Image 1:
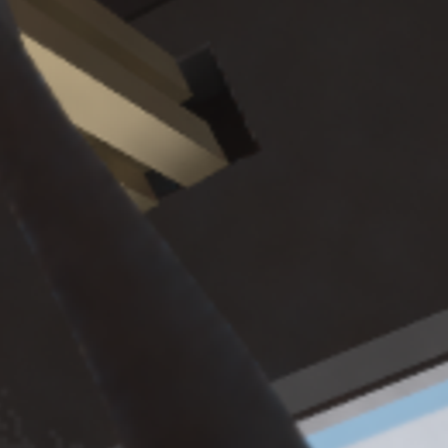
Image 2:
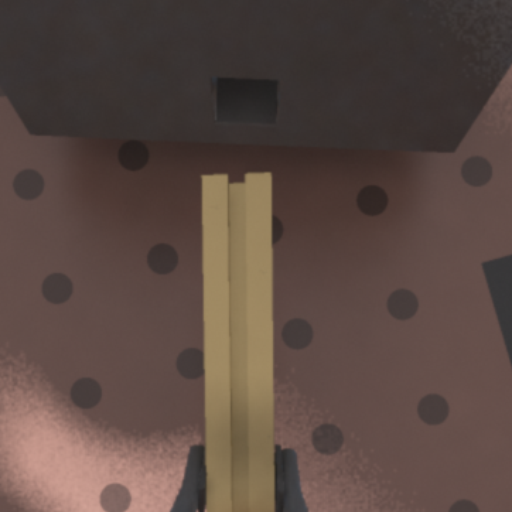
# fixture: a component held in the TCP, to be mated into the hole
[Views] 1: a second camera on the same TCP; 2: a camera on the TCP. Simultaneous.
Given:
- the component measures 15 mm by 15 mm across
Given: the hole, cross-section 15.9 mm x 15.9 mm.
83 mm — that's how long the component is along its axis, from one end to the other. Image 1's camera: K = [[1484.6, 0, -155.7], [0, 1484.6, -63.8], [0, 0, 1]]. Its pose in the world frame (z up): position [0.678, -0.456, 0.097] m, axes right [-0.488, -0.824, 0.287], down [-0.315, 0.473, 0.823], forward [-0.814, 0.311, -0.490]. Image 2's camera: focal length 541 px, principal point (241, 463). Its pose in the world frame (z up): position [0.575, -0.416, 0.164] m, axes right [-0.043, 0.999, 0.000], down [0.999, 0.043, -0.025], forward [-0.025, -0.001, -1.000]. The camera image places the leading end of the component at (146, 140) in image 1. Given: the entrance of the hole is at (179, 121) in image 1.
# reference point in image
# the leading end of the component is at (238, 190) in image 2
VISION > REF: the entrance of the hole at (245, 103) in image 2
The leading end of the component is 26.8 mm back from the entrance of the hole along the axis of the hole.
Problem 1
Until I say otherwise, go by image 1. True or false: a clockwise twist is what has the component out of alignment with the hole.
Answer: False
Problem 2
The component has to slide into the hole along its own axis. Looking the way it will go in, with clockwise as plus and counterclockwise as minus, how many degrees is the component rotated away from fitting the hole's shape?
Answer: -3°
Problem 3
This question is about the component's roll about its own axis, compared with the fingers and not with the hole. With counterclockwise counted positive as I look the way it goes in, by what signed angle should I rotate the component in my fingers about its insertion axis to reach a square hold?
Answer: -3°
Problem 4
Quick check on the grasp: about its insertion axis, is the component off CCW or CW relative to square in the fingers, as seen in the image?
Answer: CCW
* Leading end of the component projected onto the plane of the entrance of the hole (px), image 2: (243, 75)
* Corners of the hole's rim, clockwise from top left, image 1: (106, 96), (208, 45), (256, 149), (150, 199)
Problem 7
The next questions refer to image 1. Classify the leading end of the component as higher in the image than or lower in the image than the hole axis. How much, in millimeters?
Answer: 9 mm lower
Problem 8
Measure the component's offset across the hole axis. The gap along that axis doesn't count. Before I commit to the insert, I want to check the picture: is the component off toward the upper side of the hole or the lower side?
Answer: It's off toward the lower side in the picture.
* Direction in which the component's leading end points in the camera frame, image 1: [0.55, 0.34, 0.76]
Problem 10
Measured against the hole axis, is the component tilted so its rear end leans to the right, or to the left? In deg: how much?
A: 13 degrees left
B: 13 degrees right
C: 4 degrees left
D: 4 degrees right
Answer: C
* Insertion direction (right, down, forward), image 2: [0.04, -1.00, 0.02]
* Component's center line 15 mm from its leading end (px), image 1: (92, 109)
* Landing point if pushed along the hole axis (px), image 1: (210, 181)
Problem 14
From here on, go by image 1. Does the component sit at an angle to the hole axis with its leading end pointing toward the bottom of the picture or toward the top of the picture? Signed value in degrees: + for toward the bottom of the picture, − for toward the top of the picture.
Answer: 2
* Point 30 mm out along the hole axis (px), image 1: (103, 68)
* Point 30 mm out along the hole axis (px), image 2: (240, 223)
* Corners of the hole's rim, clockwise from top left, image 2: (211, 78), (280, 81), (275, 125), (215, 123)
